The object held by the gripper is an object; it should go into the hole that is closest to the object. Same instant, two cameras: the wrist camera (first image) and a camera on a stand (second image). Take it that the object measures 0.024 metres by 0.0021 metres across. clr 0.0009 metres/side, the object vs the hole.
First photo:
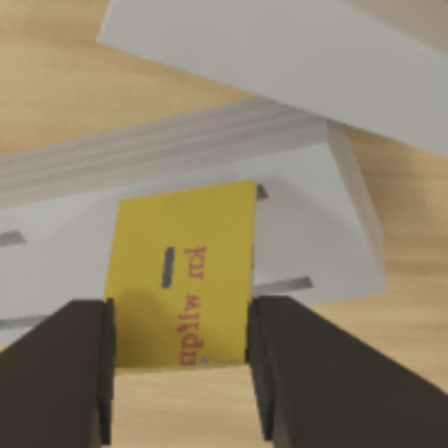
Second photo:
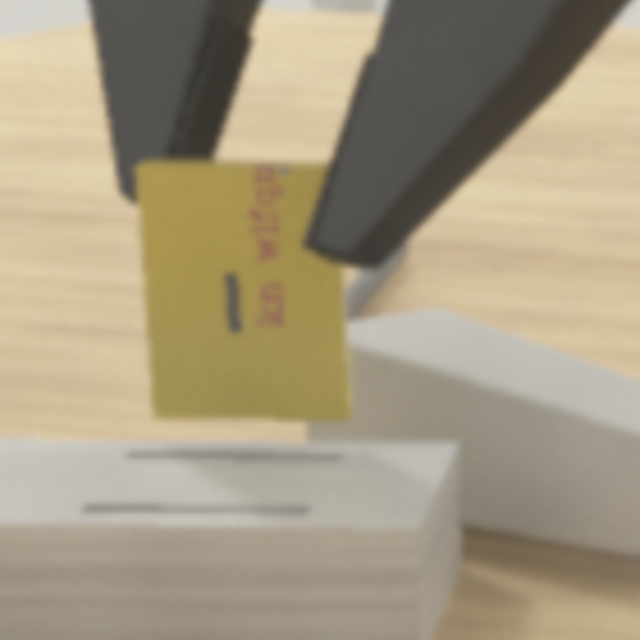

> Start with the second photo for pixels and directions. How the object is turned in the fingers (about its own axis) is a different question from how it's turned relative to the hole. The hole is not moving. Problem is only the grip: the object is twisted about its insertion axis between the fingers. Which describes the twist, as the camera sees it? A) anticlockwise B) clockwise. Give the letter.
A

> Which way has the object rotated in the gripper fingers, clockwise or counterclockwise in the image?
Counterclockwise

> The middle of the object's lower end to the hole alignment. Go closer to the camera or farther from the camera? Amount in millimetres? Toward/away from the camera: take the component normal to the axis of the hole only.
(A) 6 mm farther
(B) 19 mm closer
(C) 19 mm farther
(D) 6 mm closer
D

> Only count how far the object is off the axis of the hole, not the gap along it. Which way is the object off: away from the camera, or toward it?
away

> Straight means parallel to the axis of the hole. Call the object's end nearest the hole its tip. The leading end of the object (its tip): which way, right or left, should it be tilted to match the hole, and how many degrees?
Left, 2°

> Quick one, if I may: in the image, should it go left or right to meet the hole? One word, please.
left

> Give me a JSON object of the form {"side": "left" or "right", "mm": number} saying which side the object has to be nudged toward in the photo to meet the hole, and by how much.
{"side": "left", "mm": 2}

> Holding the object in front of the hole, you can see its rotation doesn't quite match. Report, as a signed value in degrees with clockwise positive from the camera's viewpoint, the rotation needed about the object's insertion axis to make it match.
-2 degrees

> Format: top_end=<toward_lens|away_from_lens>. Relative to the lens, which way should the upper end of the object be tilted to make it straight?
top_end=away_from_lens
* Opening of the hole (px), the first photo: (196, 204)
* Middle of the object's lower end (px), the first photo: (186, 192)
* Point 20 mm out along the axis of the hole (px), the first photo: (183, 298)
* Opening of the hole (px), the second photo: (233, 455)
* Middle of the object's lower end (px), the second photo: (252, 418)
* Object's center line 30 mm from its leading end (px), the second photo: (237, 179)
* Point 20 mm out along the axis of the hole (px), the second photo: (229, 291)
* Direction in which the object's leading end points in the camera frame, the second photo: [0.05, 0.96, 0.27]
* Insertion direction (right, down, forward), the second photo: [0.01, 0.99, 0.16]
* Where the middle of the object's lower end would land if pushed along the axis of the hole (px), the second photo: (253, 444)
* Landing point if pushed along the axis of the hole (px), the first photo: (188, 178)

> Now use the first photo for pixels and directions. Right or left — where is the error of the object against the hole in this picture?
Left

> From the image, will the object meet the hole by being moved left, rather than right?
No
